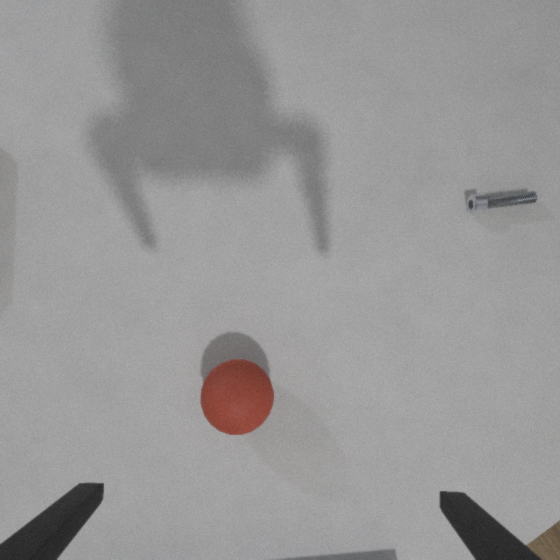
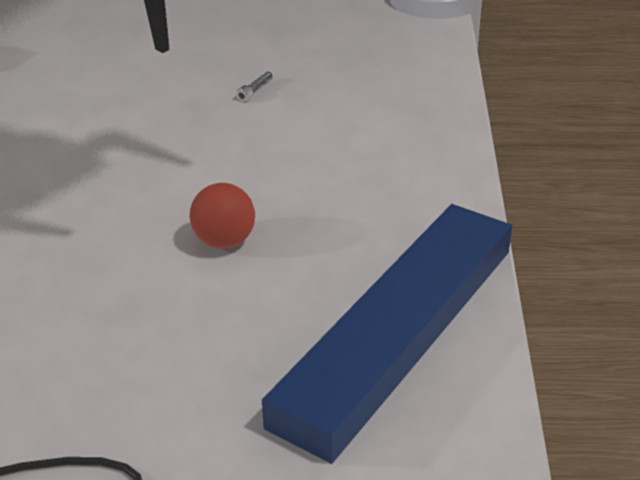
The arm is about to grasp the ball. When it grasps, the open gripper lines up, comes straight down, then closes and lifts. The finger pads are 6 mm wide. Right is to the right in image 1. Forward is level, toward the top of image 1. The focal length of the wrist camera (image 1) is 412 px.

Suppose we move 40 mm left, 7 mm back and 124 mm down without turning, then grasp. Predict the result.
It's held firmly, and lifts cleanly.

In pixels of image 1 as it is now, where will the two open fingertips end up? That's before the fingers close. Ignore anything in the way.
(124, 398) and (287, 402)
